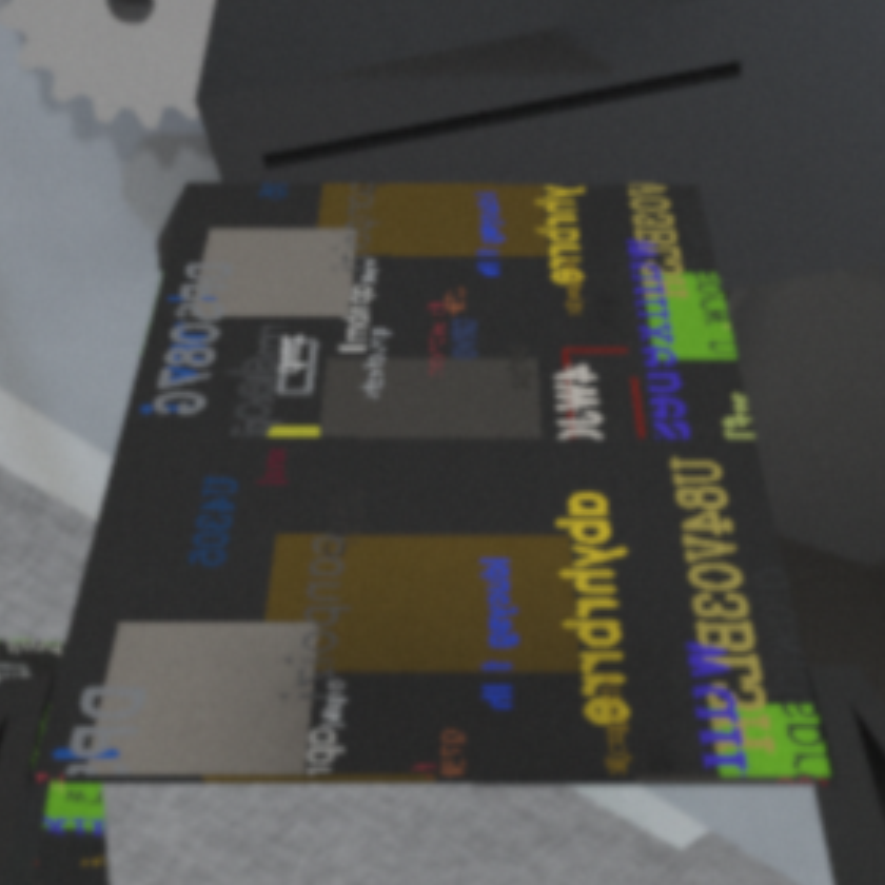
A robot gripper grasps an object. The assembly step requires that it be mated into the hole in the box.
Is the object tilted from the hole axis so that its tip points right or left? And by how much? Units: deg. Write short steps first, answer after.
Tip at (442, 187)
50 mm back along its center line: (436, 466)
If it were straight, that would be at (449, 486)
The difference has a component of 11.9 px left
At about 11.92 px/mm, that's 11.9 / 11.92 = 1.0 mm
Its rear end leans asin(1.0 / 50) = 1° that way, so its tip points right
Answer: 1° right
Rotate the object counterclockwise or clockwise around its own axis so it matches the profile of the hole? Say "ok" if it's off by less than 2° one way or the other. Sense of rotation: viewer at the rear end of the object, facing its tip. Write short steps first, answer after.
Across its tip, its midline runs from (199, 186) to (684, 187)
Matched to the hole, that would run from (209, 230) to (684, 142)
So it's rolled about 12° clockwise
Answer: Counterclockwise
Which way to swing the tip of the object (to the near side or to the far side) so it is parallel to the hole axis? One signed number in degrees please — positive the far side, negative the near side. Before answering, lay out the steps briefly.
Tip at (442, 187)
50 mm back along its center line: (436, 466)
If it were straight, that would be at (449, 486)
The difference has a component of 19.5 px to the near side
At about 9.33 px/mm, that's 19.5 / 9.33 = 2.1 mm
Its rear end leans asin(2.1 / 50) = 2° that way, so its tip points to the far side
Answer: -2
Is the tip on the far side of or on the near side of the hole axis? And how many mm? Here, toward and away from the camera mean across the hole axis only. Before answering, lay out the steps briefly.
Tip at (442, 187), hole at (498, 116)
Gap along the axis ≈ 17.3 mm
Pushed straight in, it lands at (440, 109)
Its miss has a component of 9.9 px to the near side
Scale that way ≈ 8.18 px/mm
Offset = 9.9 / 8.18 = 1.2 mm
Answer: 1.2 mm to the near side
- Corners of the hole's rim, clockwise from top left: (265, 153), (736, 61), (738, 77), (269, 168)
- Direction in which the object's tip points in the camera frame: [0.01, -0.65, 0.76]
